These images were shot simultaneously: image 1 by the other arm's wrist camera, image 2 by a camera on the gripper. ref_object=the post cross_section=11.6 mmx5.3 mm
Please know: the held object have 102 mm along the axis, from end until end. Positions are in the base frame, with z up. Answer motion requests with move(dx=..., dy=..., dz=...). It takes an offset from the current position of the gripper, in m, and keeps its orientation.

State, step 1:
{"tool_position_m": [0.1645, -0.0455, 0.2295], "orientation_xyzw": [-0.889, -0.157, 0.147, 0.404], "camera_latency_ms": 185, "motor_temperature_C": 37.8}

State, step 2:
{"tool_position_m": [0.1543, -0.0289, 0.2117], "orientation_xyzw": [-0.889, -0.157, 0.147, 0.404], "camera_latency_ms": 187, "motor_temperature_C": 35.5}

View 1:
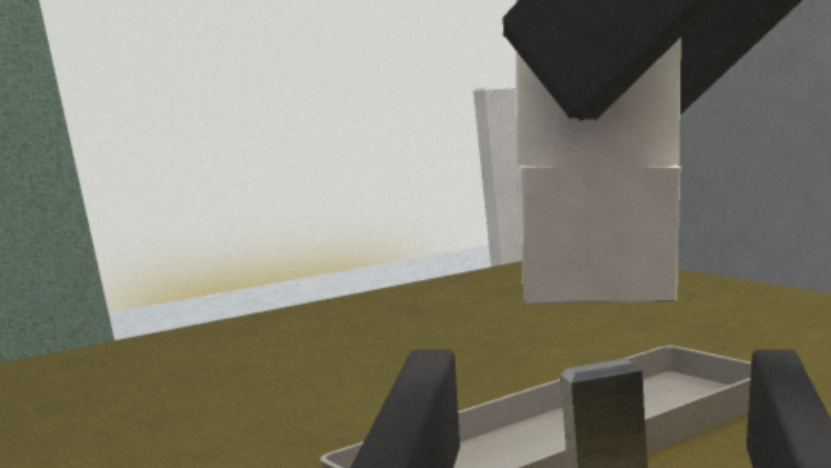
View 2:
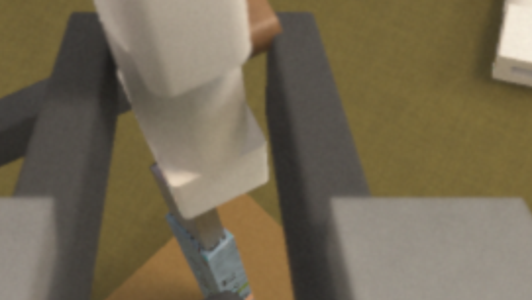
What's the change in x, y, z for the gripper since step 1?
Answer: [-0.0102, 0.0166, -0.0178]
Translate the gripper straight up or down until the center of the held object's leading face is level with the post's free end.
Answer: move(dx=0.0000, dy=0.0000, dz=-0.0103)
